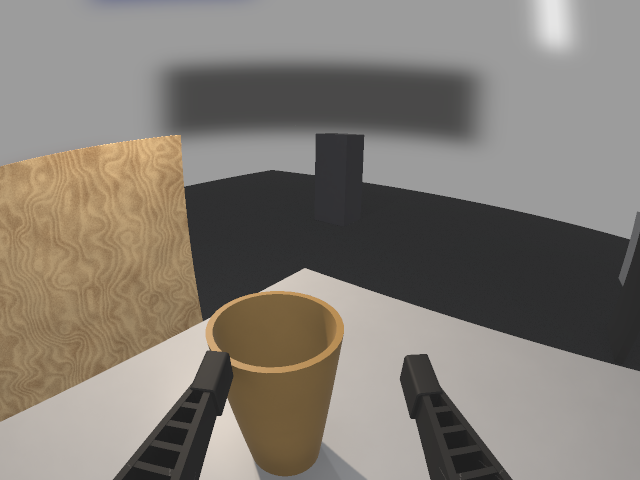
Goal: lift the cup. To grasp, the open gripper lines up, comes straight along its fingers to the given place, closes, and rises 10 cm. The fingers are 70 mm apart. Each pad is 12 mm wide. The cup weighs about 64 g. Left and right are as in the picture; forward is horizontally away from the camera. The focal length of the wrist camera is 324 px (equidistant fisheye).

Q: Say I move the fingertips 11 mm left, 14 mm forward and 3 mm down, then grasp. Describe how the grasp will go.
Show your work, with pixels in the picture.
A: Open fingertips: (216, 347) and (370, 352)
Their height above the table: 106 mm
Way in: a finger hits the cup at (212, 349).
Answer: A finger hits the cup on the way in.
